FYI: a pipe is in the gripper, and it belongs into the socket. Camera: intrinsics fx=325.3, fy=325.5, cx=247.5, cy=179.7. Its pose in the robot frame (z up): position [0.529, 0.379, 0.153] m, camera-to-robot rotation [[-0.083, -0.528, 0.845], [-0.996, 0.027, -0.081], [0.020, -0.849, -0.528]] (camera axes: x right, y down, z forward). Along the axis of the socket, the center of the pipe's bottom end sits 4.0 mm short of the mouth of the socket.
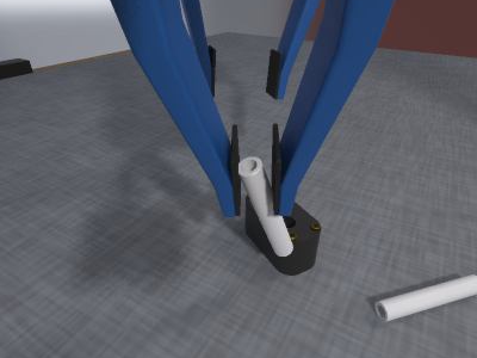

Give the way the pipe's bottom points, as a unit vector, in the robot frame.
[0.24, -0.32, -0.91]
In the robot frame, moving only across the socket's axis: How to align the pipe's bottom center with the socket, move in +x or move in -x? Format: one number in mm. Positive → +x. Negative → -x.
+26.2
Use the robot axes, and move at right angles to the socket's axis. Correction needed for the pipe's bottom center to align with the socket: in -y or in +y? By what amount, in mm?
6.9 mm -y
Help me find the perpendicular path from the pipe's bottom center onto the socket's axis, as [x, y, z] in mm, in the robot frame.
[26.2, -6.9, 0.0]
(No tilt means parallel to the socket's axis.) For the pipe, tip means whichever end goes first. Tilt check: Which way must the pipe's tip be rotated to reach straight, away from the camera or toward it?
The tip must be rotated 19° toward the camera.
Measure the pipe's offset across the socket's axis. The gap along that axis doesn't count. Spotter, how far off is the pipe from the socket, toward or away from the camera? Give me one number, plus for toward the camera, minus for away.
+27.1 mm
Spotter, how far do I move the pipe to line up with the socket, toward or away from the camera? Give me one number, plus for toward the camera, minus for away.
-27.1 mm
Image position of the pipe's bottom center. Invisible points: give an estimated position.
(283, 247)
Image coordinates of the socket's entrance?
(286, 221)
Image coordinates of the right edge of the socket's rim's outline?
(295, 223)
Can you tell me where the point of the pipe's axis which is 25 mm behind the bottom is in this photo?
(272, 222)
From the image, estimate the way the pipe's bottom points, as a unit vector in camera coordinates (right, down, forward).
[0.28, 0.64, 0.71]
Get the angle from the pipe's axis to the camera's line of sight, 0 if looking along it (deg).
31
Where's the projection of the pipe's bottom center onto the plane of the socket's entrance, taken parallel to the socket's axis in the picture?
(282, 253)
